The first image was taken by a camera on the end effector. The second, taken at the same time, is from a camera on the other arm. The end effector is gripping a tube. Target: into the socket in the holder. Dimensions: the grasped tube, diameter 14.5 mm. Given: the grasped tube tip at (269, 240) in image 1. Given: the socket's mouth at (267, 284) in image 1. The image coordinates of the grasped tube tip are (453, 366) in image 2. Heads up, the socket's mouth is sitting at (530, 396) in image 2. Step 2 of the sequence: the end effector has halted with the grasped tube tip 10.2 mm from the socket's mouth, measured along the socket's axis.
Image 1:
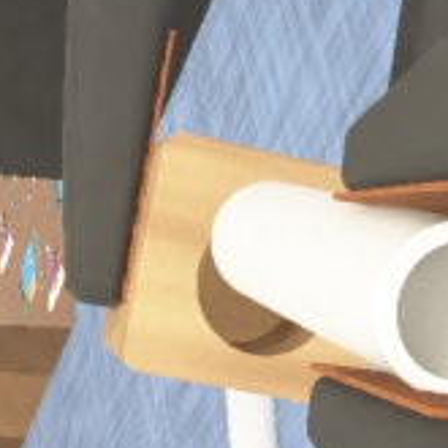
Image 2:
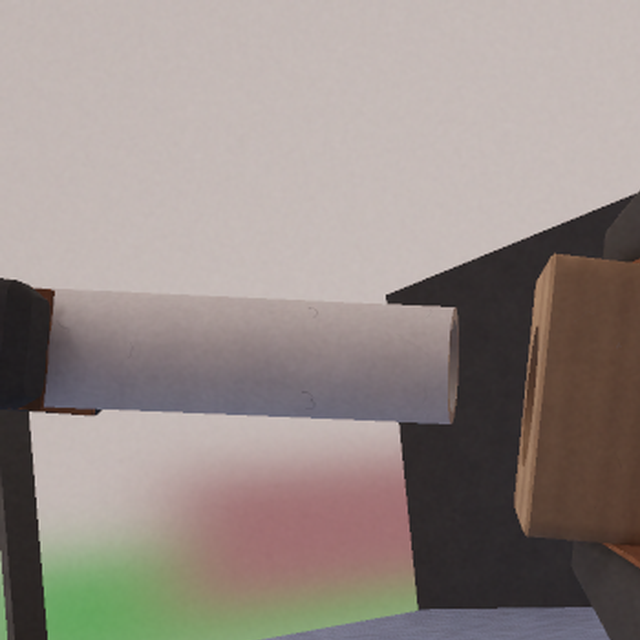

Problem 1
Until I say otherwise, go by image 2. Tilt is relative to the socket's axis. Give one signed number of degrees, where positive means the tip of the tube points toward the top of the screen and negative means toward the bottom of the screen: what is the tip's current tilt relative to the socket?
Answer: 3
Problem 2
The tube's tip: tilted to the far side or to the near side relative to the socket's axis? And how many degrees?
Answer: Near side, 4°
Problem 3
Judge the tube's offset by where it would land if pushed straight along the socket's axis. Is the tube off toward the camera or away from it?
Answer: toward
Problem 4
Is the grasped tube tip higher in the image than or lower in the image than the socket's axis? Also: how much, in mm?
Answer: Higher, 3 mm
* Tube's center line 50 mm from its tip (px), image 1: (396, 287)
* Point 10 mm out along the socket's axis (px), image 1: (282, 287)
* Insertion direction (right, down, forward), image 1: [-0.22, -0.10, 0.97]
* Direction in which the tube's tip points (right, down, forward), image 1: [-0.26, -0.17, 0.95]
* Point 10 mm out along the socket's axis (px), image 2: (453, 388)
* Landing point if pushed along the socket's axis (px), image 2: (534, 374)
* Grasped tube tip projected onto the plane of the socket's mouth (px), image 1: (254, 240)
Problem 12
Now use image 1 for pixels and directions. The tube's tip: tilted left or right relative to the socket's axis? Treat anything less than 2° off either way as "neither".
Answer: Left
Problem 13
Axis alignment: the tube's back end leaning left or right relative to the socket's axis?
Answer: Right
